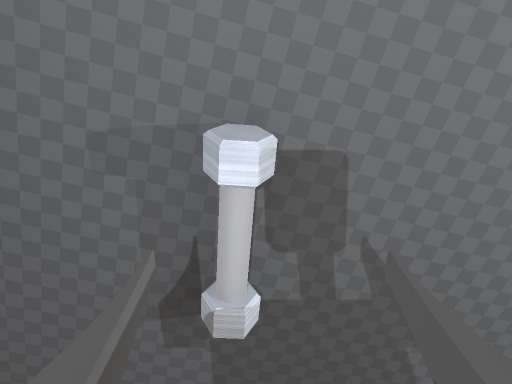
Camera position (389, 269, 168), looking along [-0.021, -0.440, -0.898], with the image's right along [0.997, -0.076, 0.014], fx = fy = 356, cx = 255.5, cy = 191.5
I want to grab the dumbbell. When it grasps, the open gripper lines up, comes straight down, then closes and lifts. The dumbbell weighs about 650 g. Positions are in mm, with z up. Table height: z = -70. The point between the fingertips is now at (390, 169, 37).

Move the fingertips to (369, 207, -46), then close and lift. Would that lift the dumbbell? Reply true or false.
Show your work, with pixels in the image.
Open fingertips: (141, 130) and (312, 131)
Their height above the table: 24 mm
Way in: clear.
The fingers overlap it by 17 mm from their tips.
They meet a corner or a slope.
That's too steep for friction to hold.
Answer: false

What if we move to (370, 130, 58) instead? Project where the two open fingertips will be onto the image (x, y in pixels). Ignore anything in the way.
(118, 363) and (351, 362)

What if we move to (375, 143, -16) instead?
(160, 244) and (330, 245)

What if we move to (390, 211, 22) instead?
(143, 161) and (382, 163)
